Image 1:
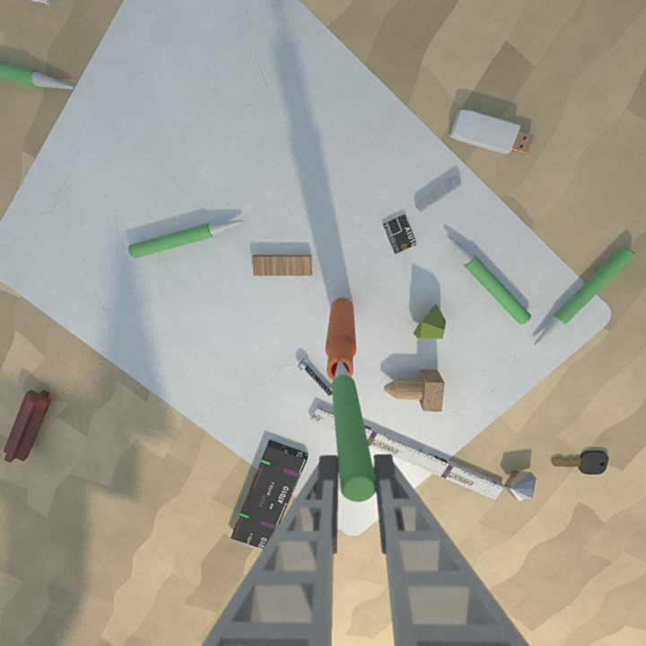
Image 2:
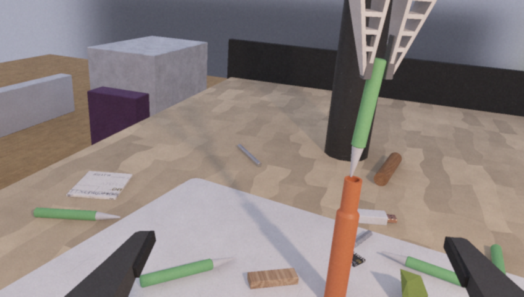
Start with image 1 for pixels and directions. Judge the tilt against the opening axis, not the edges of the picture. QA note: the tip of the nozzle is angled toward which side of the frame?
Left
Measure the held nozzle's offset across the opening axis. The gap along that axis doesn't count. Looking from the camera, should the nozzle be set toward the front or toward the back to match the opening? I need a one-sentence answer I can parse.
It should be set toward the back.
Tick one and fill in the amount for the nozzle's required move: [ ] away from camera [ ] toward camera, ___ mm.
Away from camera, 4.7 mm
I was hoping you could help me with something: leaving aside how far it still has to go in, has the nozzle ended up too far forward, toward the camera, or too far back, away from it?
forward
